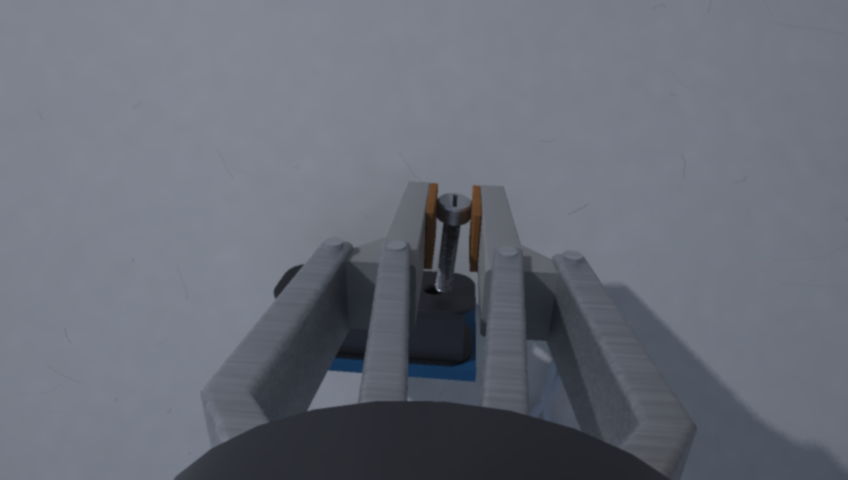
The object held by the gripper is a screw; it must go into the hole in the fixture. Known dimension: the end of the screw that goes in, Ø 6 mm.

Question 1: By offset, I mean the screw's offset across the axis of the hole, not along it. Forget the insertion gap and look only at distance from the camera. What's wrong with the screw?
Too close to the camera.
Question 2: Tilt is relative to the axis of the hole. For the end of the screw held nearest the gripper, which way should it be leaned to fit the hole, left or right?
left
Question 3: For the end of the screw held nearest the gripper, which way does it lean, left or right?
right
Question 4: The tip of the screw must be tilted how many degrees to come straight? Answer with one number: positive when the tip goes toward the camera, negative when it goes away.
+10°
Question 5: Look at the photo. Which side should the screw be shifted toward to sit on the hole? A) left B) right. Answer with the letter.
A
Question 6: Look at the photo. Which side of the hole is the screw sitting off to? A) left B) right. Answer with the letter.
B
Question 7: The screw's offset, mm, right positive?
3 mm
